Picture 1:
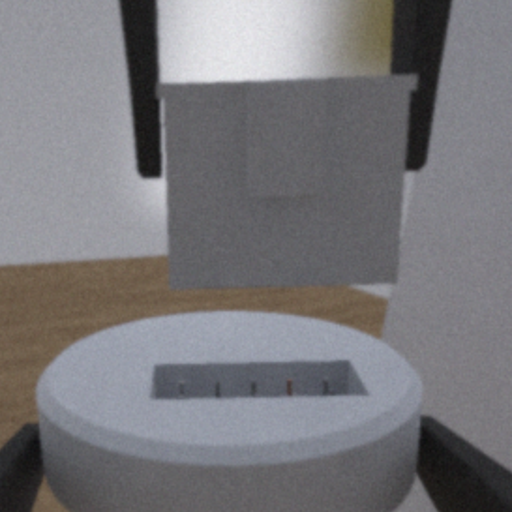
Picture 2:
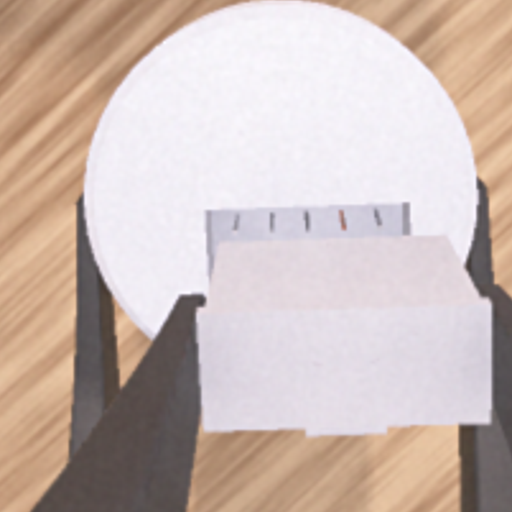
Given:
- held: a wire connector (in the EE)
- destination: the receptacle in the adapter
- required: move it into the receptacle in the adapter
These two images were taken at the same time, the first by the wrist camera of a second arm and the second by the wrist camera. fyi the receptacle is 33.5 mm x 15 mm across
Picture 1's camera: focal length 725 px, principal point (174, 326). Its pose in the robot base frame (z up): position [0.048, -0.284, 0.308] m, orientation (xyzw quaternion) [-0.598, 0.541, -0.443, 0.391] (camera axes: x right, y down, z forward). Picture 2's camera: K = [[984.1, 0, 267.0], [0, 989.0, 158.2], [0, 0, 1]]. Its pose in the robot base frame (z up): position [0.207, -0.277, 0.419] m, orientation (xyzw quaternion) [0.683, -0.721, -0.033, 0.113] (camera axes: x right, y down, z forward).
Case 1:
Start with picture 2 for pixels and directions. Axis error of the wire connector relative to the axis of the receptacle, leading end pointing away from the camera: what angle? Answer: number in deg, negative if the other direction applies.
0
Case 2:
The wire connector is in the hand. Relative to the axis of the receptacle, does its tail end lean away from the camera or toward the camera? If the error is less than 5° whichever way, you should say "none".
none
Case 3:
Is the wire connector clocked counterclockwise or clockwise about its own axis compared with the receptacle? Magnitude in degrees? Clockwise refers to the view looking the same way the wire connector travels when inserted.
0°
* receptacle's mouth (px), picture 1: (255, 378)
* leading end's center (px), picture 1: (277, 275)
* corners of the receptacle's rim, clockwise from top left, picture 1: (154, 364), (349, 360), (370, 395), (149, 399)
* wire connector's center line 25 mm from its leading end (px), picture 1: (279, 106)
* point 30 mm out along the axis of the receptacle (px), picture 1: (255, 192)
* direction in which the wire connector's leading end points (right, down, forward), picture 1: [0.03, 0.95, 0.31]
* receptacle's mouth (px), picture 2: (308, 250)
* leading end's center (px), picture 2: (333, 285)
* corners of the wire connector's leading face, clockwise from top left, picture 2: (219, 241), (446, 234), (446, 328), (224, 335)
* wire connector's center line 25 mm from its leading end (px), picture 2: (343, 356)
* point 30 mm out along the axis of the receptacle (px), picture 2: (313, 319)
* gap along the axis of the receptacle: 17.2 mm
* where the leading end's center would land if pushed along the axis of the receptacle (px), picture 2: (329, 249)
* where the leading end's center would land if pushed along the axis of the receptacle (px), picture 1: (275, 378)
